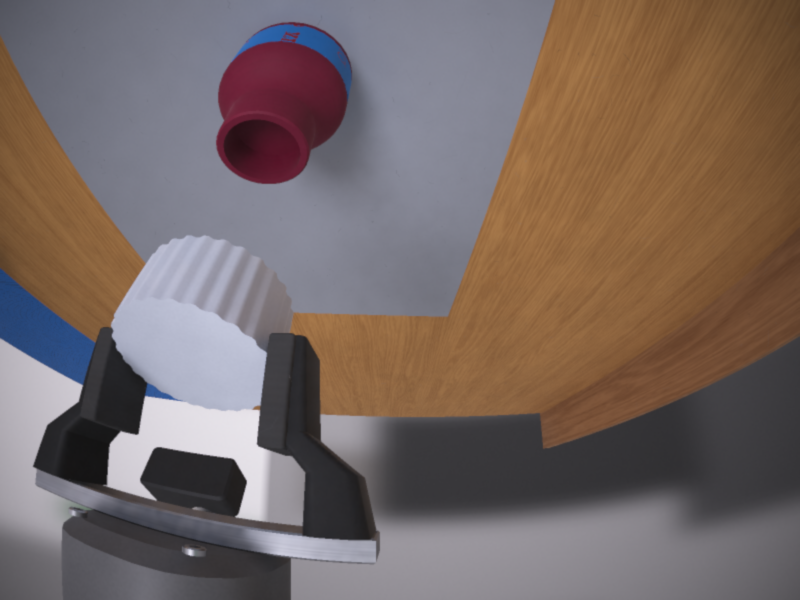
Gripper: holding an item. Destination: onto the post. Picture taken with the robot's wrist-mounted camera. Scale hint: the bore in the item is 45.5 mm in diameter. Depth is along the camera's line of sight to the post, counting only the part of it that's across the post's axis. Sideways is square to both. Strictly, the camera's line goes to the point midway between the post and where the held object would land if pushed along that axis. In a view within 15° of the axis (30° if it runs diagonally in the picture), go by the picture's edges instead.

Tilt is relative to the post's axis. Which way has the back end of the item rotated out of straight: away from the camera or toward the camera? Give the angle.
Toward the camera, 16°

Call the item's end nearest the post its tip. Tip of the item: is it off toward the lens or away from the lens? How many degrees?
Away from the lens, 16°

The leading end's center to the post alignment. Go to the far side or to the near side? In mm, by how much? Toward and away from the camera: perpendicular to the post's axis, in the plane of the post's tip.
10.7 mm to the far side
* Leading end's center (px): (216,301)
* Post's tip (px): (261,151)
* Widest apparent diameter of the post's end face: 91 px
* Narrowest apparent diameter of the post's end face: 68 px
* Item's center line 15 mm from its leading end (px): (201,338)
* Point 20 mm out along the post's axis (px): (250,181)
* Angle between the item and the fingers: 18°
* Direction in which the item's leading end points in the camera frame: [-0.02, -0.70, 0.72]
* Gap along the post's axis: 81.8 mm
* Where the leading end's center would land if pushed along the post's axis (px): (267,134)
